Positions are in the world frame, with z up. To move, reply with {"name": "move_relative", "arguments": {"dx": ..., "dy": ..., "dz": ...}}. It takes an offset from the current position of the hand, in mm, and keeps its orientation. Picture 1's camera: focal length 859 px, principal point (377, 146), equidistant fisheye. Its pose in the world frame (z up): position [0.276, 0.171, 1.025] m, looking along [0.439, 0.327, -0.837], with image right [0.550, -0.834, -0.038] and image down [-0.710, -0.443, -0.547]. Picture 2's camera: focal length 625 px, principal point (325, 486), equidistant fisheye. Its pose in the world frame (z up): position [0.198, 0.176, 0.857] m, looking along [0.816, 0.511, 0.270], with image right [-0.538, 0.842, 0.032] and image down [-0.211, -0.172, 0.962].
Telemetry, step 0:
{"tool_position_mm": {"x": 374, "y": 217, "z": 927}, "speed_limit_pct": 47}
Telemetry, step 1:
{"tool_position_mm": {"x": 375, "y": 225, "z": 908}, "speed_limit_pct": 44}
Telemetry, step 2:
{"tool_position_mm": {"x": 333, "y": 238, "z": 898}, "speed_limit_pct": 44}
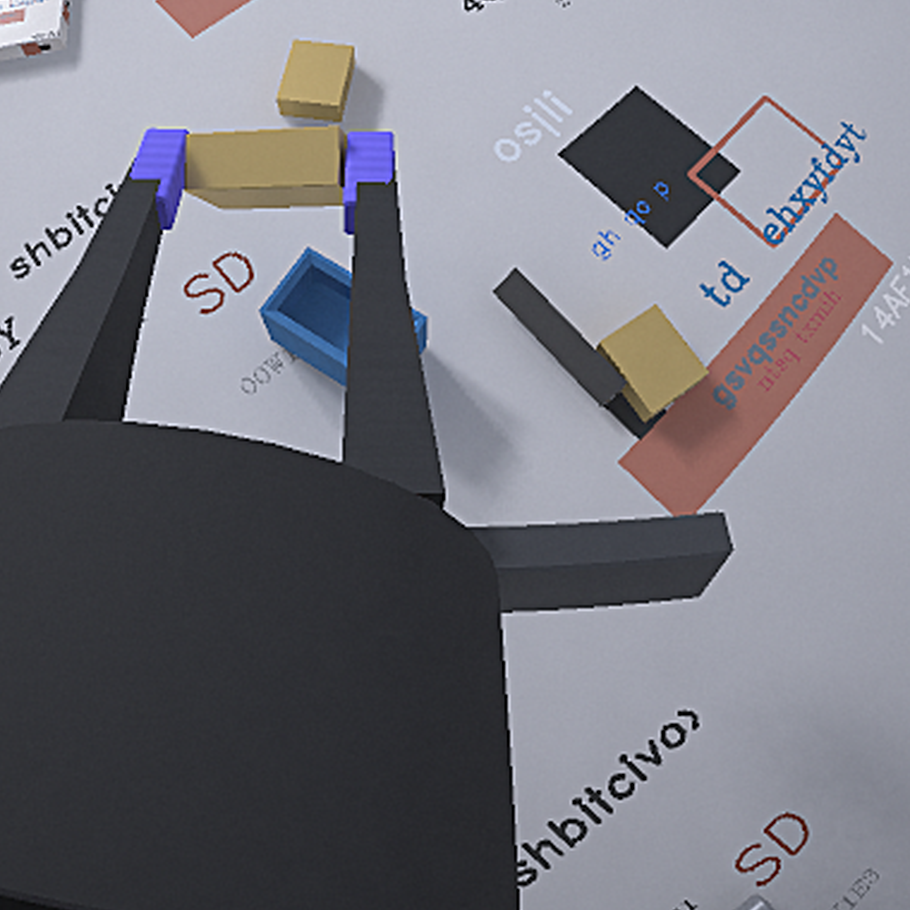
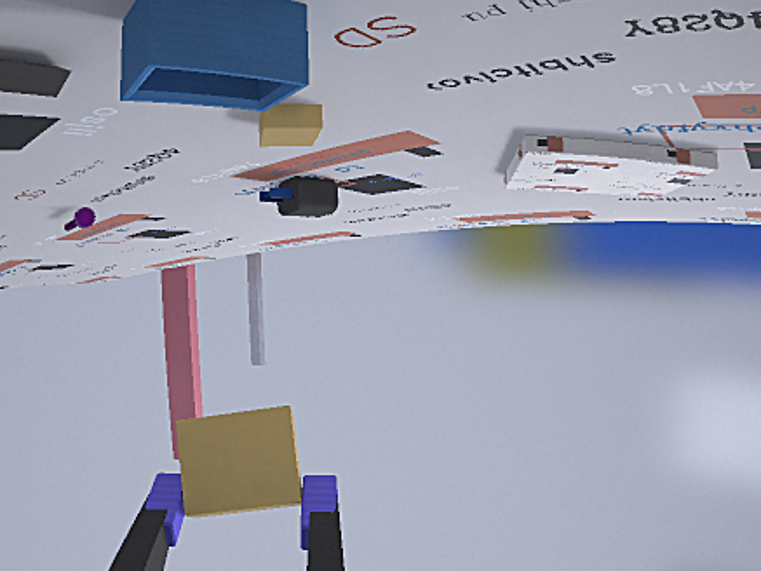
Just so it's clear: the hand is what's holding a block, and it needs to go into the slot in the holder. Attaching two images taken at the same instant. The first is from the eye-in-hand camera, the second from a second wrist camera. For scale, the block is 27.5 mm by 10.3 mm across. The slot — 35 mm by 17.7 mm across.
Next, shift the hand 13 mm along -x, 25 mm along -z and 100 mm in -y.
{"name": "move_relative", "arguments": {"dx": -13, "dy": -100, "dz": -25}}
